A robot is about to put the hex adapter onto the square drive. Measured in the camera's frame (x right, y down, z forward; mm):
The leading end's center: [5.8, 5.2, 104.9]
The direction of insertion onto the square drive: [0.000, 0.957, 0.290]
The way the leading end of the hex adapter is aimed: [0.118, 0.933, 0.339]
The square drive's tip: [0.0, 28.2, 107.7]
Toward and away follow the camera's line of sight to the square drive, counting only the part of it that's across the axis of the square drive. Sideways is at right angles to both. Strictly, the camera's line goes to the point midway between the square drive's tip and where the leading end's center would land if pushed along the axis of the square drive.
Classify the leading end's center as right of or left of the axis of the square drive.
Right
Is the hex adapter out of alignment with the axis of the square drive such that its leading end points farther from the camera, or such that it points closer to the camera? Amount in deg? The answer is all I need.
Farther, 3°
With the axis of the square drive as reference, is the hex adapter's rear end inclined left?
Yes
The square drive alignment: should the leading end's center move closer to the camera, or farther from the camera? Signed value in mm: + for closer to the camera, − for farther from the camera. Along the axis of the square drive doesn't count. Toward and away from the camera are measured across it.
4.2
